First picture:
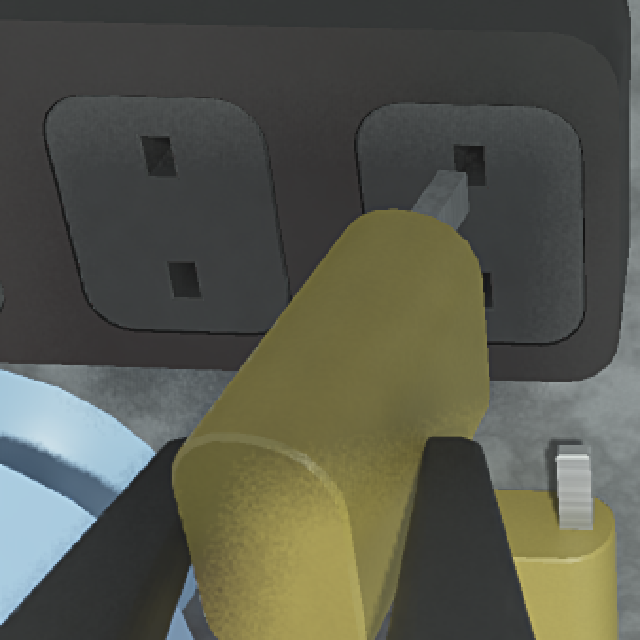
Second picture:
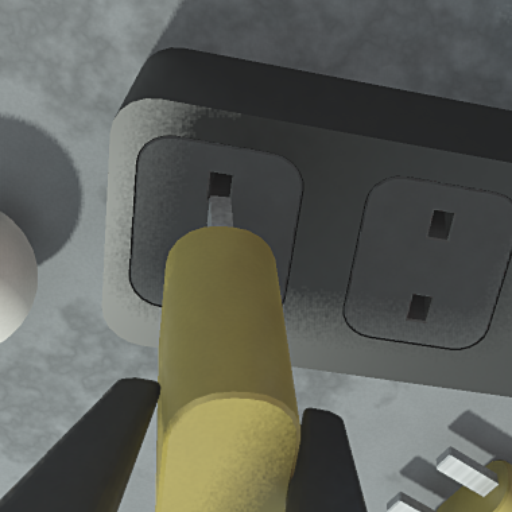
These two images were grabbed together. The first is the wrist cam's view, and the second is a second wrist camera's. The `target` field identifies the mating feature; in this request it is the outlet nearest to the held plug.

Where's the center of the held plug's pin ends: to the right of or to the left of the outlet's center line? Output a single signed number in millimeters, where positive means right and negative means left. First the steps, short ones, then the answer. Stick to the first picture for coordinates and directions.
Leading end at (460, 253), outlet at (473, 230)
Gap along the axis ≈ 7.6 mm
Pushed straight in, it lands at (468, 227)
Its miss has a component of 6.4 px left
Scale that way ≈ 6.59 px/mm
Offset = 6.4 / 6.59 = 1.0 mm
So: -1.0

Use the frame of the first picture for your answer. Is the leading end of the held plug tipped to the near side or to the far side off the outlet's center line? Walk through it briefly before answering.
If it were straight, the held plug would be seen about 33° from end-on
It's seen about 37° from end-on
Its tail end leans 37 - 33 = 4° to the far side, so its leading end points to the near side
So: Near side

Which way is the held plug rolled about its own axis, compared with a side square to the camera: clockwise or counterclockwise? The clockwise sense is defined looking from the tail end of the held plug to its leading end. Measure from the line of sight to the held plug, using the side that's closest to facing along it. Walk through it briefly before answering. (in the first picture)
Across its leading end, its midline runs from (447, 252) to (473, 255)
Square to the camera, that would run from (448, 246) to (471, 260)
So it's rolled about 29° counterclockwise
So: Counterclockwise

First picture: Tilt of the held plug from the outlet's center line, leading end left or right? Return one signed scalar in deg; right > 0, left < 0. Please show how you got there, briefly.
Leading end at (460, 253)
50 mm back along its center line: (328, 472)
If it were straight, that would be at (394, 476)
The difference has a component of 64.9 px left
At about 8.54 px/mm, that's 64.9 / 8.54 = 7.6 mm
Its tail end leans asin(7.6 / 50) = 9° that way, so its leading end points right
So: 9

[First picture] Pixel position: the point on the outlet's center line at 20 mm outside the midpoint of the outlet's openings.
(452, 303)

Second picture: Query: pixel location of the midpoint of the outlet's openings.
(214, 233)

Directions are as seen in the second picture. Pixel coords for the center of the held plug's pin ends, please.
(213, 255)

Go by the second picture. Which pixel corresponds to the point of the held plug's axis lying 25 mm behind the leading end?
(217, 326)

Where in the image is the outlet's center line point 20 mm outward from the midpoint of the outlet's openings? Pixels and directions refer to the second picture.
(200, 285)

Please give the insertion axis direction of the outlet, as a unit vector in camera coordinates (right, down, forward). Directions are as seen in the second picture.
[-0.06, -0.55, 0.83]

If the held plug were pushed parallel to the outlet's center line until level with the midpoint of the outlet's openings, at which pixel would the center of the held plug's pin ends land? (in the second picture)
(218, 236)
